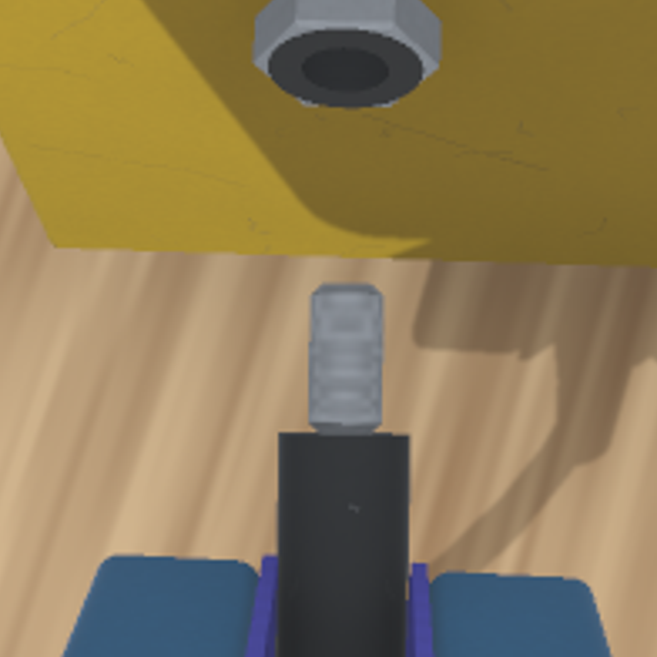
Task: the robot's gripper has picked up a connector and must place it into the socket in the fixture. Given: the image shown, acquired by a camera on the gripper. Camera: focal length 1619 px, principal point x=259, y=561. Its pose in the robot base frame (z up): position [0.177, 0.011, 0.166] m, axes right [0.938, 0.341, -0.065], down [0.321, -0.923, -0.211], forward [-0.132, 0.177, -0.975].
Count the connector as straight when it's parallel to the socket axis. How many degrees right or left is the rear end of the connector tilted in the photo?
2° right.
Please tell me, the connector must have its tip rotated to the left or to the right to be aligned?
To the right.
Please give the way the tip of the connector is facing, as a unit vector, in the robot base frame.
[-0.29, 0.90, 0.31]
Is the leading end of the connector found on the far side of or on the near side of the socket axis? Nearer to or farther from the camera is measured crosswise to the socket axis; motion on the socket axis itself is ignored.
far side
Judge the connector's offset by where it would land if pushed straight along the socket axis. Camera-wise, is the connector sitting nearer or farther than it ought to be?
farther
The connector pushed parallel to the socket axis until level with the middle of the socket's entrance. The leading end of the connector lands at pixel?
x=356, y=115
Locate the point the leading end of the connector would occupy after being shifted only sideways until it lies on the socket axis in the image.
x=335, y=247
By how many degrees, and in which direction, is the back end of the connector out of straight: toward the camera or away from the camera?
18°, away from the camera
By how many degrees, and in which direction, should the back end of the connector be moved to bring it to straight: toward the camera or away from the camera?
18°, toward the camera
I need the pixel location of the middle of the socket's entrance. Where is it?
x=345, y=69
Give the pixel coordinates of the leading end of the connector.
x=347, y=284
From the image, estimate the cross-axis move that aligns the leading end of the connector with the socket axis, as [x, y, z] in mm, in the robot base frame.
[-0.7, -0.2, 6.7]
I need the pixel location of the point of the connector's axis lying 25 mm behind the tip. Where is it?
x=341, y=619
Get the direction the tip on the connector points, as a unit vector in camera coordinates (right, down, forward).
[0.01, -0.99, -0.10]
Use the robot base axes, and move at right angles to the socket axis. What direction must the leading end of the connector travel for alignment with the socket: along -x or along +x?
-x
